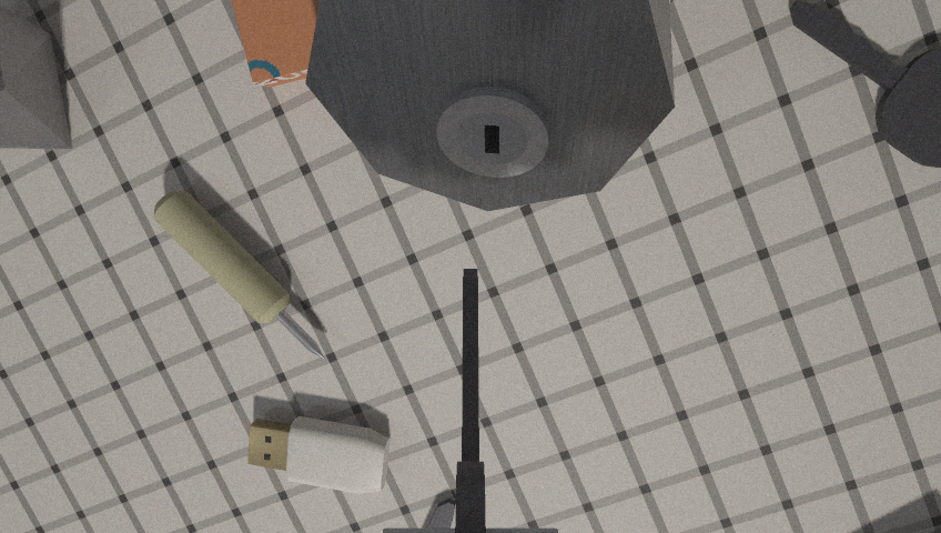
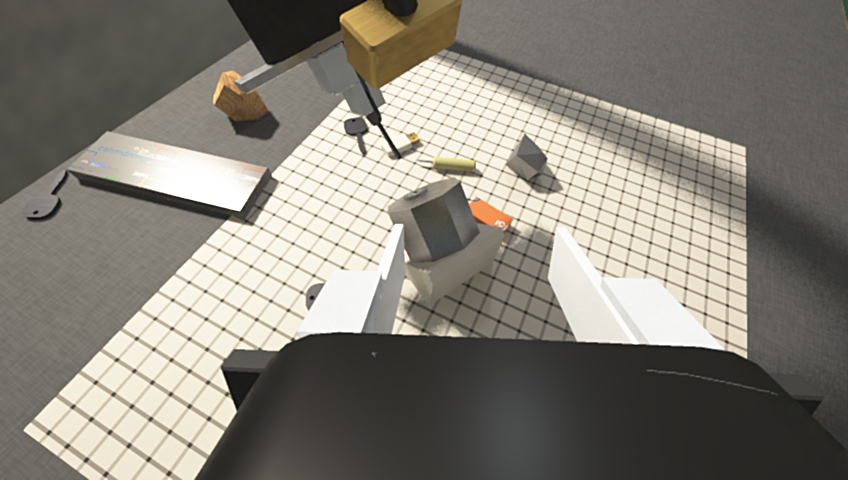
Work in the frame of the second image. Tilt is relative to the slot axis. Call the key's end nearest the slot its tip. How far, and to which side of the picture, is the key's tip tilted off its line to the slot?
9° to the right
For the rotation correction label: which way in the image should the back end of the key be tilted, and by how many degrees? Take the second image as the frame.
Right, 9°
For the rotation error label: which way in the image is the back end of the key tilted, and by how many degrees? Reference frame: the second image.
Left, 9°
